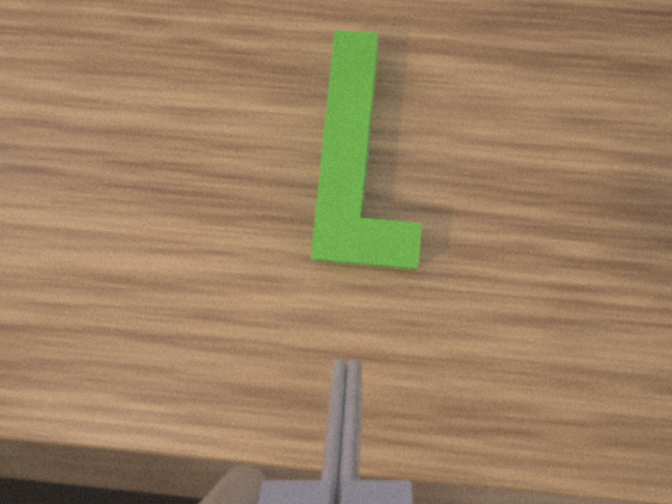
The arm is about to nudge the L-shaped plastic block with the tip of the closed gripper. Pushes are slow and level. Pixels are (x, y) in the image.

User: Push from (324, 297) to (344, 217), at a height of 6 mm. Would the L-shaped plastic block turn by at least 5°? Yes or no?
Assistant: No
